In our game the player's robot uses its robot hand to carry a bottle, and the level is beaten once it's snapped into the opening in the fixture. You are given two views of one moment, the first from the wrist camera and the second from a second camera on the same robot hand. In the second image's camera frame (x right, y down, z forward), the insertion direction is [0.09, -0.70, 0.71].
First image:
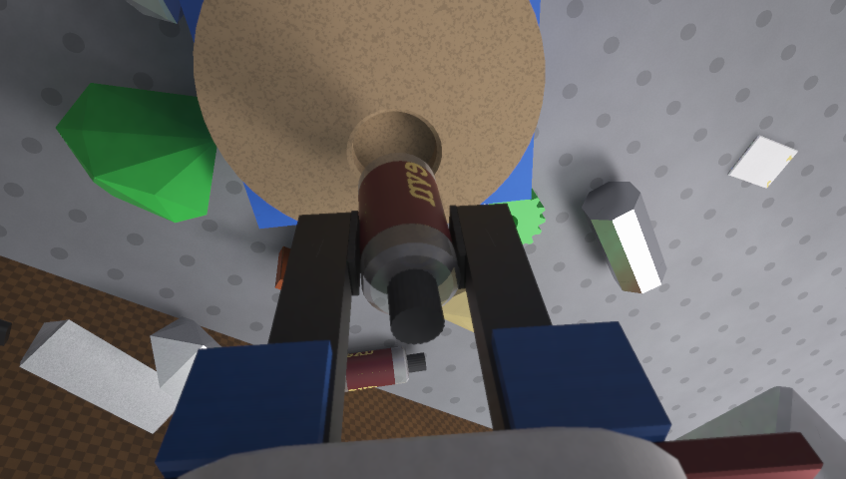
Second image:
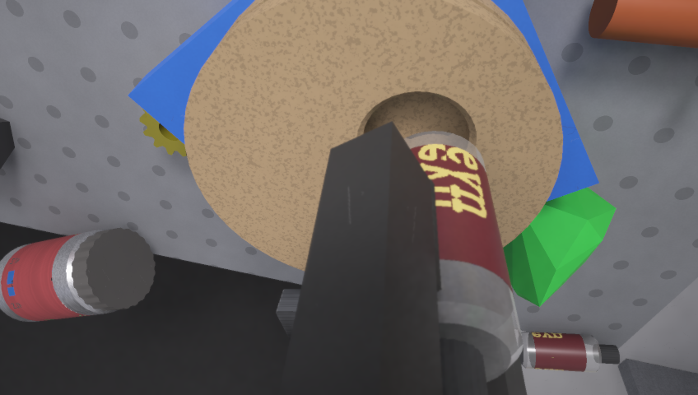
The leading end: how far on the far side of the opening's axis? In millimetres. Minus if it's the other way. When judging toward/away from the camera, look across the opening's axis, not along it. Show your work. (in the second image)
The second image: leading end at (431, 169), opening at (415, 144)
The first image: leading end at (396, 184), opening at (394, 153)
Let g be the gap along the axis, d the offset away from the second image's camera, and s the offset to the right in the second image
s ≈ 3.5 mm
In the second image it looks 6.1 mm out along the axis: 0.6 g + 0.8 d - 0.02 s = 6.1
In the first image it looks 0.3 mm across the axis (right is positive): -0.93 d - 0.37 s = 0.3
Solving: g = 12.6 mm, d = -1.7 mm
=> -1.7
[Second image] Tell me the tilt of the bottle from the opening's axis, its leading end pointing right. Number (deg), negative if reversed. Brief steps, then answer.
Leading end at (431, 169)
50 mm back along its center line: (444, 381)
If it were straight, that would be at (447, 389)
The difference has a component of 3.6 px left
At about 7.03 px/mm, that's 3.6 / 7.03 = 0.5 mm
Its back end leans asin(0.5 / 50) = 1° that way, so its leading end points right
=> 1
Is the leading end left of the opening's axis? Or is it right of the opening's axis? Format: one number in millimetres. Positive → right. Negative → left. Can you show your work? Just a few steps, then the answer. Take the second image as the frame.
Leading end at (431, 169), opening at (415, 144)
Gap along the axis ≈ 12.3 mm
Pushed straight in, it lands at (429, 137)
Its miss has a component of 14.0 px right
Scale that way ≈ 3.97 px/mm
Offset = 14.0 / 3.97 = 3.5 mm
=> 3.5
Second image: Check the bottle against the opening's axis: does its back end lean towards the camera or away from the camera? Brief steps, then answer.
Leading end at (431, 169)
50 mm back along its center line: (444, 381)
If it were straight, that would be at (447, 389)
The difference has a component of 7.7 px towards the camera
At about 2.77 px/mm, that's 7.7 / 2.77 = 2.8 mm
Its back end leans asin(2.8 / 50) = 3° that way, so its leading end points away from the camera
=> Towards
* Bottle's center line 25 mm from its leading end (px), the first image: (404, 232)
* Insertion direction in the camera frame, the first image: [-0.06, -0.60, 0.80]
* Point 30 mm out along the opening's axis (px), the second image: (418, 232)
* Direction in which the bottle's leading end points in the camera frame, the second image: [0.11, -0.66, 0.74]
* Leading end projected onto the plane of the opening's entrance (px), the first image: (395, 164)
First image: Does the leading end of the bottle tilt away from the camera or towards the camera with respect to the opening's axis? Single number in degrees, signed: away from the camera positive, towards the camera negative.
-1
